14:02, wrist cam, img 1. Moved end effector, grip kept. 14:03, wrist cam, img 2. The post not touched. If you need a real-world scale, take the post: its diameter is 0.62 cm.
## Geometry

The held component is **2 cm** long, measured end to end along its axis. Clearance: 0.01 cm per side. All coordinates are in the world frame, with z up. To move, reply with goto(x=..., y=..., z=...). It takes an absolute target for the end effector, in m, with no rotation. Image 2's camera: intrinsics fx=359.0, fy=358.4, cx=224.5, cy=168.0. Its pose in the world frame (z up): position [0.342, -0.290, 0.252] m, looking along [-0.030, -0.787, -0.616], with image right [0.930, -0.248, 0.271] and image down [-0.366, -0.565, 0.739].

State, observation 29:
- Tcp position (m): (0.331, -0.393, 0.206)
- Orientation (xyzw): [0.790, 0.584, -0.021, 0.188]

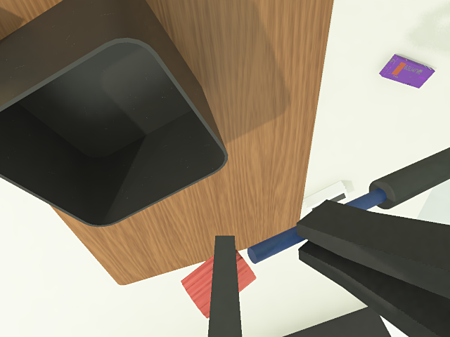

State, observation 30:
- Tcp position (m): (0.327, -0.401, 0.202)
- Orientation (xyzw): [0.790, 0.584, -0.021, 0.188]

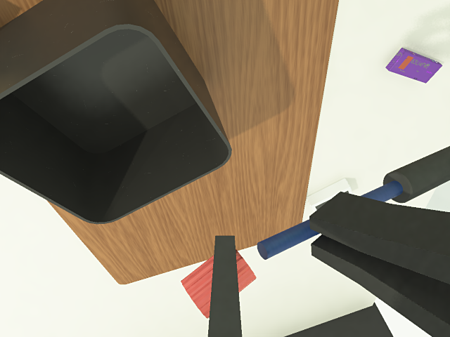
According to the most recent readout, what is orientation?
[0.790, 0.584, -0.021, 0.188]

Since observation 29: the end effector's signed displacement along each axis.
(-0.004, -0.008, -0.004)

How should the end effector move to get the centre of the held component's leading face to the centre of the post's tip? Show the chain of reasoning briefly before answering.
Now at (0.327, -0.401, 0.202)
Move by (0.007, -0.003, -0.002)
x: 0.327 + 0.007 = 0.334
y: -0.401 - 0.003 = -0.404
z: 0.202 - 0.002 = 0.200
Answer: goto(x=0.334, y=-0.404, z=0.200)
